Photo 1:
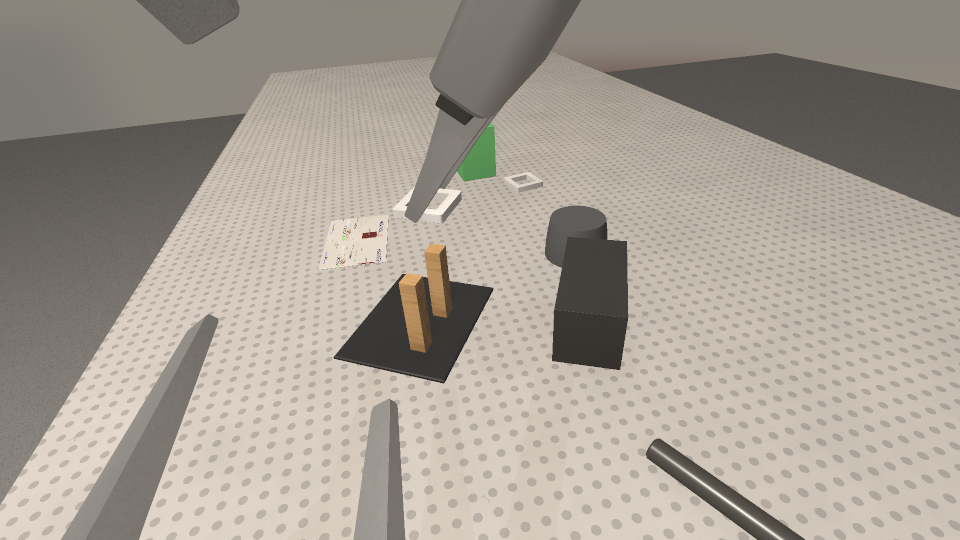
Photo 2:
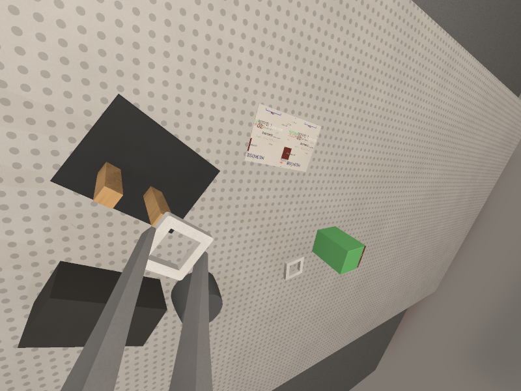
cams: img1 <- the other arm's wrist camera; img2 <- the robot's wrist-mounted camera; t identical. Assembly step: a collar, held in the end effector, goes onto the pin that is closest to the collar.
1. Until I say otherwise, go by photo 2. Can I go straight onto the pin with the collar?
Yes. It's lined up and straight, so push it straight on.
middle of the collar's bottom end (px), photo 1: (428, 208)
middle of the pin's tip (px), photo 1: (435, 248)
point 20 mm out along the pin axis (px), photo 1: (431, 219)
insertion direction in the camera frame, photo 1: [0.05, 0.83, 0.55]
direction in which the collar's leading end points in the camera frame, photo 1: [0.06, 0.81, 0.58]
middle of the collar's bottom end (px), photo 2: (173, 245)
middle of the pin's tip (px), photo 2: (163, 222)
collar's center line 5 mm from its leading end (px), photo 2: (175, 249)
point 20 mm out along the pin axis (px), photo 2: (169, 239)
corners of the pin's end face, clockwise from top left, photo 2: (161, 213), (174, 219), (165, 232), (151, 226)
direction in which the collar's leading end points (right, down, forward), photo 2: [-0.49, -0.36, 0.80]
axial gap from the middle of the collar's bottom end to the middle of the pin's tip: 27.5 mm
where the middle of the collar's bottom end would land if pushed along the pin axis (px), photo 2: (164, 222)
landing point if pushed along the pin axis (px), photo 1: (433, 248)
